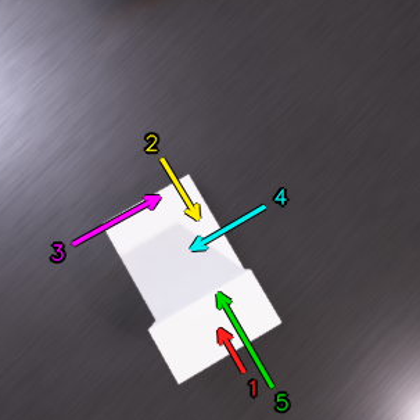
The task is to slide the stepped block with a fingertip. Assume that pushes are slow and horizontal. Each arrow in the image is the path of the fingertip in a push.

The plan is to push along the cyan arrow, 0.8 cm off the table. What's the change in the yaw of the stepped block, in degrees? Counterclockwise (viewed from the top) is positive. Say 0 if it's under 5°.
24
